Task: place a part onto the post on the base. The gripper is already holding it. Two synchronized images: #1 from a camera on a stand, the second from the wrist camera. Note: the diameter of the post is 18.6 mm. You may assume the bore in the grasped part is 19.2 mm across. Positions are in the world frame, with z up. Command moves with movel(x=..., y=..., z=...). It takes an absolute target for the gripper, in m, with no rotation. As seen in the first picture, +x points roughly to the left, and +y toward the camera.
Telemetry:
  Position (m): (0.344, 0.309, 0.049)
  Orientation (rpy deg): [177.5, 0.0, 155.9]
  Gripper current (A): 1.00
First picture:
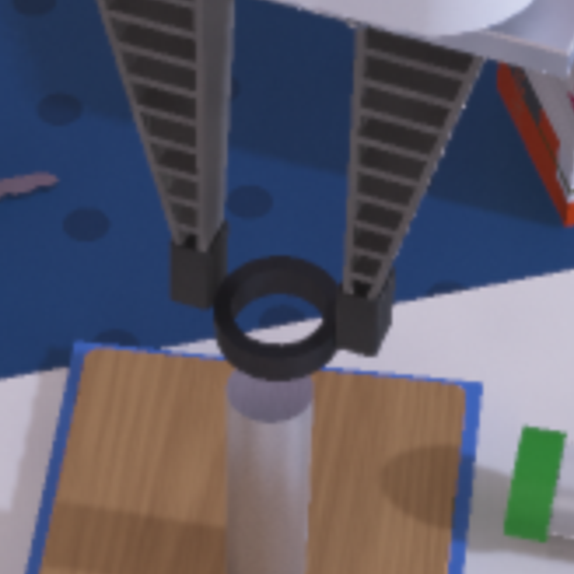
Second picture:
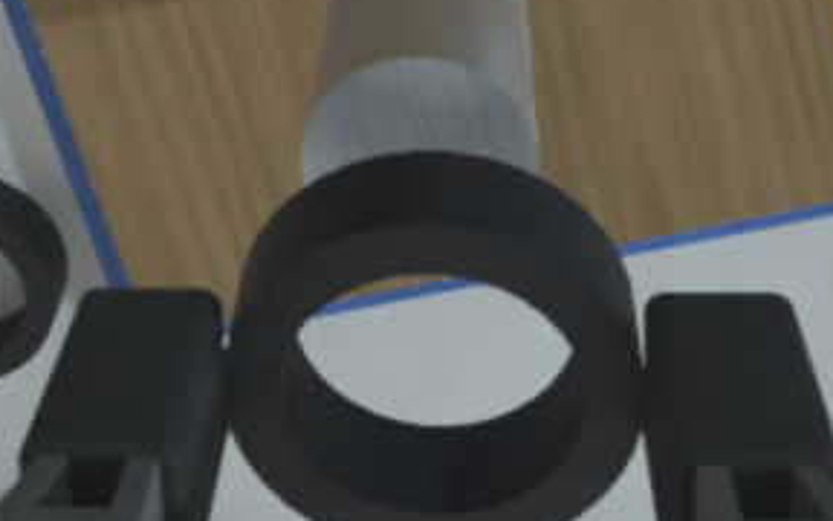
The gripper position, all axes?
(0.344, 0.309, 0.049)

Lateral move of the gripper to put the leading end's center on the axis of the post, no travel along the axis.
movel(x=0.345, y=0.308, z=0.049)
